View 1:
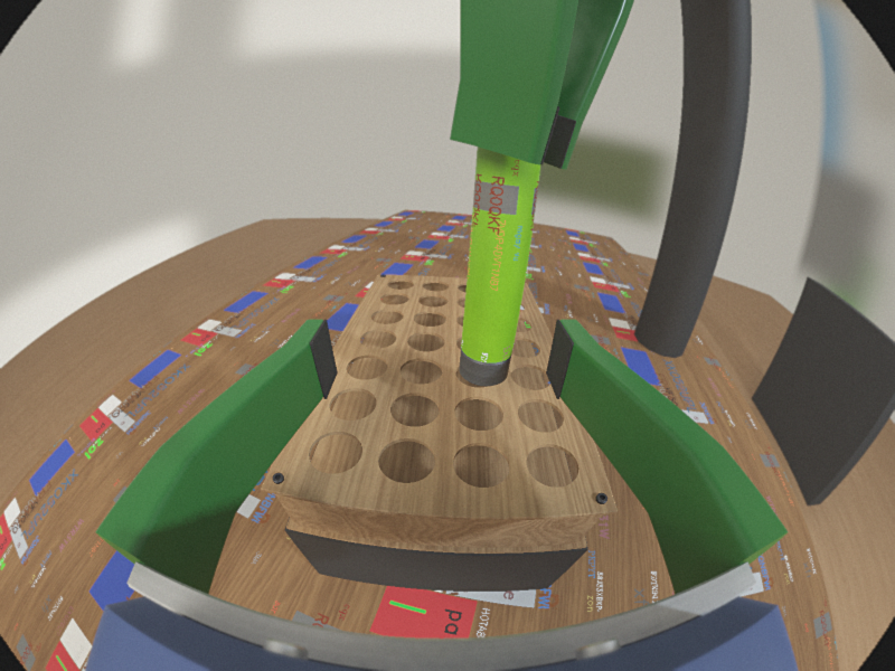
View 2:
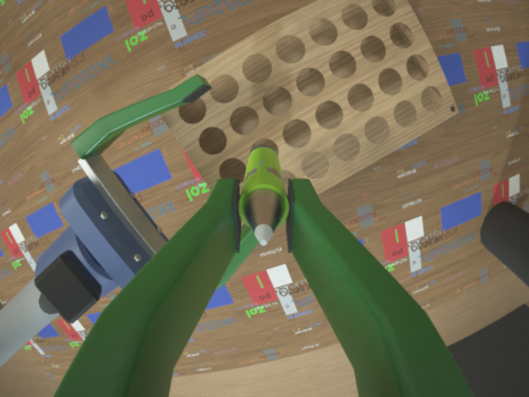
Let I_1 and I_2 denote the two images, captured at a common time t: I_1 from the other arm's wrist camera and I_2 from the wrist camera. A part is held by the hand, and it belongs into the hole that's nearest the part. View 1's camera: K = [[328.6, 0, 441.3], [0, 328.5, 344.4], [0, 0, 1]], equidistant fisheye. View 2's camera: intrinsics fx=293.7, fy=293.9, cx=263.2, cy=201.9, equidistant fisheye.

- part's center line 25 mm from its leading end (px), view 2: [263, 167]
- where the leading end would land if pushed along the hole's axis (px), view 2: [263, 151]
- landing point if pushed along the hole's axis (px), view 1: [477, 413]
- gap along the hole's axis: 21.2 mm
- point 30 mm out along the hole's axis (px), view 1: [488, 352]
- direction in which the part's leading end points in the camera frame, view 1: [-0.05, 0.84, 0.54]
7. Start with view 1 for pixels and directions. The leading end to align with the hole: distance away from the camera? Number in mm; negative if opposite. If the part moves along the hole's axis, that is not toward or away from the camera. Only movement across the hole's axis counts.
0.3
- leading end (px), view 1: [483, 372]
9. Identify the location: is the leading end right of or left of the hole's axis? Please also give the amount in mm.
0.8 mm left
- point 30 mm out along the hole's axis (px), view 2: [264, 162]
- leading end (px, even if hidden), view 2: [263, 158]
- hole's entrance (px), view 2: [264, 152]
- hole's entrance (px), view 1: [479, 412]
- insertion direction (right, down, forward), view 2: [0.00, -0.35, 0.94]
